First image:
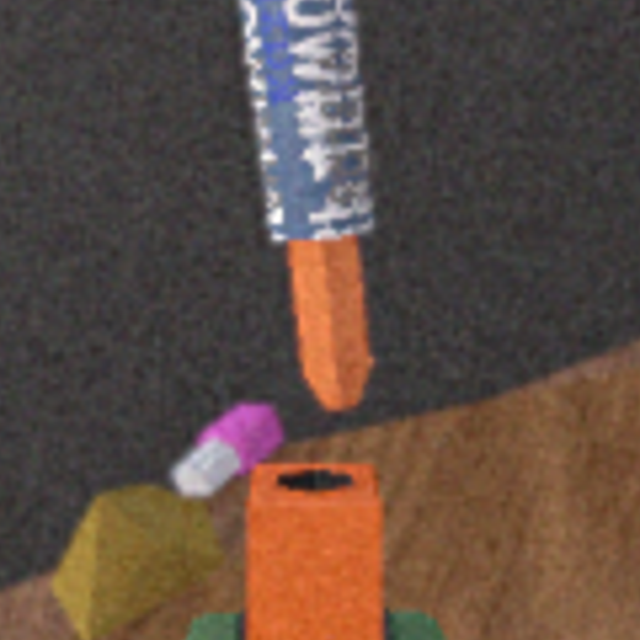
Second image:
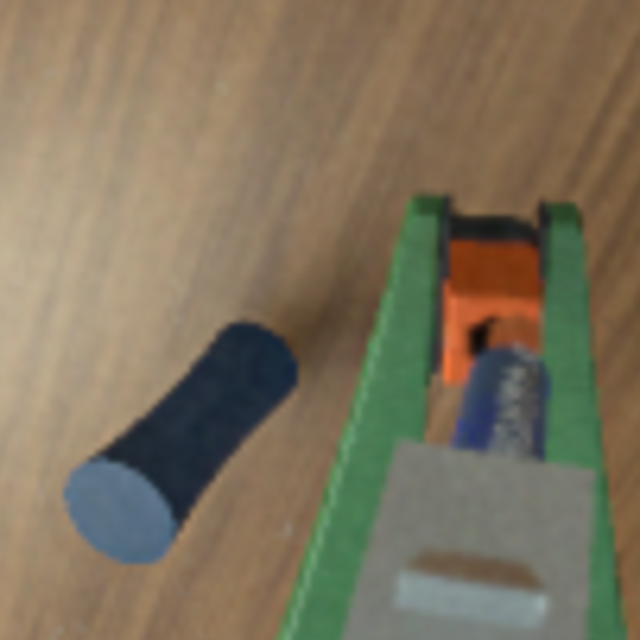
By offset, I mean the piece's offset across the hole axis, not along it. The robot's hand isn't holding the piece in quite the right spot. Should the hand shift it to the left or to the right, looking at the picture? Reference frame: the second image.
It should shift it to the left.

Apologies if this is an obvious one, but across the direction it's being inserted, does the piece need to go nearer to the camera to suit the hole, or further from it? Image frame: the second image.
further

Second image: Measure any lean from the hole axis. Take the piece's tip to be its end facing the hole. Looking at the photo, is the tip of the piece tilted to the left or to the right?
To the right.

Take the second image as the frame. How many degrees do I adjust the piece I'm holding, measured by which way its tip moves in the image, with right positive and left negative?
-6°
